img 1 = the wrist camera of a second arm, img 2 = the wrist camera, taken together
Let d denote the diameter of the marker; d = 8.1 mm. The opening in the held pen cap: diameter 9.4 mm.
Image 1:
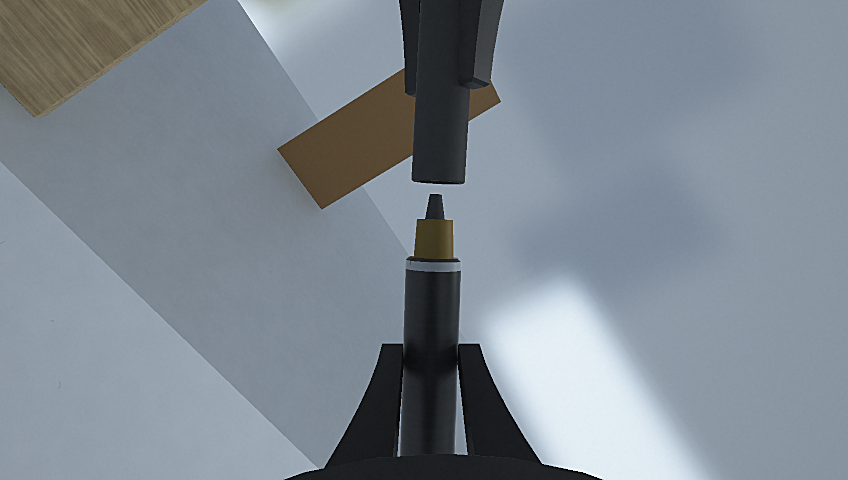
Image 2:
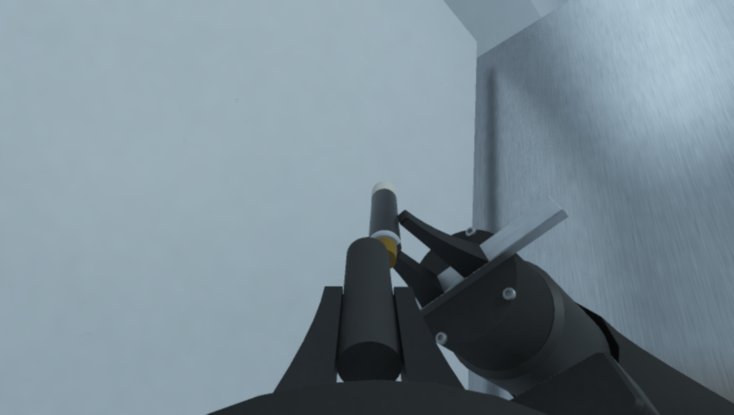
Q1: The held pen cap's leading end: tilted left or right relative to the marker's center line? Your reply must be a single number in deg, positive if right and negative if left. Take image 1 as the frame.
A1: -1
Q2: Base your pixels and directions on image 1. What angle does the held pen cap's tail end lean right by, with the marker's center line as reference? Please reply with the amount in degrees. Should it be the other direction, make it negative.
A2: 1
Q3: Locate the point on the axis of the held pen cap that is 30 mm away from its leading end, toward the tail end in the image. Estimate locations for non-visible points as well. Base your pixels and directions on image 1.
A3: (445, 42)
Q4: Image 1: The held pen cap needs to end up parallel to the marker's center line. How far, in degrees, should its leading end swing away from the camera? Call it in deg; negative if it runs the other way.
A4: -3
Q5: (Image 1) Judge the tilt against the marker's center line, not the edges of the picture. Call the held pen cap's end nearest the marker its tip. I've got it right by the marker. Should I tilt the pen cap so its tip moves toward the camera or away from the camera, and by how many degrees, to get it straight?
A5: Tip toward the camera, 3°
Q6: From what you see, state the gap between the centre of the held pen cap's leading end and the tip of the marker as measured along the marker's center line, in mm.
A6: 3.3 mm
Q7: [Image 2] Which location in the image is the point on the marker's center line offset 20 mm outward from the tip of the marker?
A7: (385, 310)
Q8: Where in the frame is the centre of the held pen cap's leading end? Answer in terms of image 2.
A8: (367, 255)
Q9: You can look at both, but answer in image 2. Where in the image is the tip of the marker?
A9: (384, 268)
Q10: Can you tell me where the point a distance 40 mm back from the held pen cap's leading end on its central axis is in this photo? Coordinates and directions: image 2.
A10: (369, 364)
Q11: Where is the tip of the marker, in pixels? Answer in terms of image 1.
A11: (435, 194)
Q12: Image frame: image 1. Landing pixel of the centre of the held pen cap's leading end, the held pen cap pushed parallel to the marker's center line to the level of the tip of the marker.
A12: (437, 197)
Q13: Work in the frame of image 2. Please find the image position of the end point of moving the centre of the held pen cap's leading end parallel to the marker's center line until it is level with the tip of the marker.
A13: (367, 249)
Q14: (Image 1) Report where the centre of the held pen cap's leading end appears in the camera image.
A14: (437, 182)
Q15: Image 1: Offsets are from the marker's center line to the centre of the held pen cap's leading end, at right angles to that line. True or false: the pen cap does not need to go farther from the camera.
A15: True
